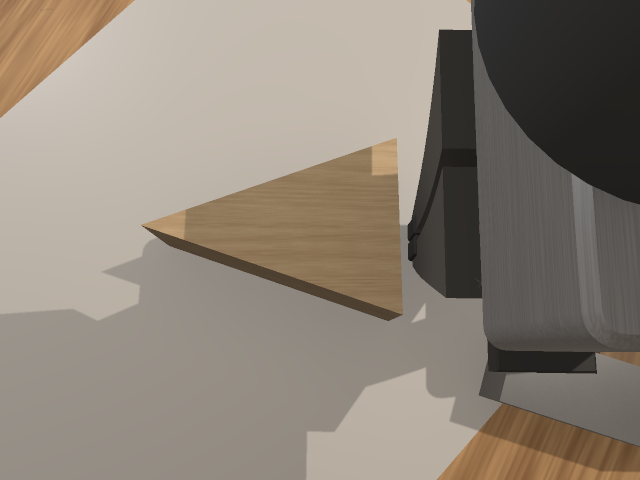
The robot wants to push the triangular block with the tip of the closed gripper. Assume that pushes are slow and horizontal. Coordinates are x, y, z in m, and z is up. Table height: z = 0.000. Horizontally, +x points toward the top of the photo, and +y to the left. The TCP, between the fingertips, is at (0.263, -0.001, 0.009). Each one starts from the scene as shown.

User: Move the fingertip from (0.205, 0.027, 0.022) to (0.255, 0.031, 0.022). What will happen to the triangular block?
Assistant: It slides, and turns counterclockwise by about 35° (seen from above).

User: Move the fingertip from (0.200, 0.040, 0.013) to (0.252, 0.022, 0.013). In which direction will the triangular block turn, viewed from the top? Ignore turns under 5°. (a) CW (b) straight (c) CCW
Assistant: c

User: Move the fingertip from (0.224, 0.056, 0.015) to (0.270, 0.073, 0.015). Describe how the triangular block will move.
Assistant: It slides, and turns clockwise by about 35° (seen from above).

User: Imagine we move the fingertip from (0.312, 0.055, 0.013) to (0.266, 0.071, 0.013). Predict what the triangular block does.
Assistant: It slides, and turns counterclockwise by about 35° (seen from above).

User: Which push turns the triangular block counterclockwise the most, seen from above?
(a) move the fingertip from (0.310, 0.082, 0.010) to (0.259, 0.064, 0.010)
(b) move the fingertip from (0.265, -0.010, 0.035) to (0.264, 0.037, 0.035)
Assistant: (a)

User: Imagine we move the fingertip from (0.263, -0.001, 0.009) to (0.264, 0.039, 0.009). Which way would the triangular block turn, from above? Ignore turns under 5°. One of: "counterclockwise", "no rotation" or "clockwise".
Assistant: no rotation
